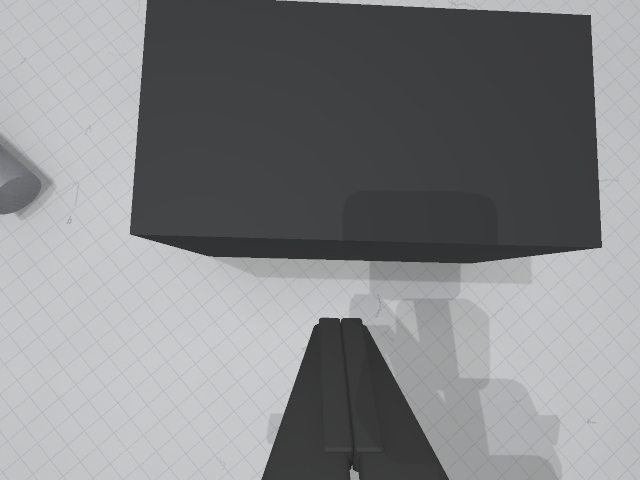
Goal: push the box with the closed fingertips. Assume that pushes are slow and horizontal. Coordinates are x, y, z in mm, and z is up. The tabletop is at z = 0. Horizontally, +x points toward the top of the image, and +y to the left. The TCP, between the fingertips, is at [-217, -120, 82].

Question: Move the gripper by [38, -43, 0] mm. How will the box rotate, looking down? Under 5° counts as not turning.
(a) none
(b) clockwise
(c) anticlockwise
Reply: c

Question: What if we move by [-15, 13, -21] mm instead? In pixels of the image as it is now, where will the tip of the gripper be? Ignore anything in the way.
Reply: [295, 366]

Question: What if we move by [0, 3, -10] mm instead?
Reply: [325, 323]

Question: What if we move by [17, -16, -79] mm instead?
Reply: [359, 272]

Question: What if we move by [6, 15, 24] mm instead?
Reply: [281, 311]

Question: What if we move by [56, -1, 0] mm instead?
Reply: [342, 134]
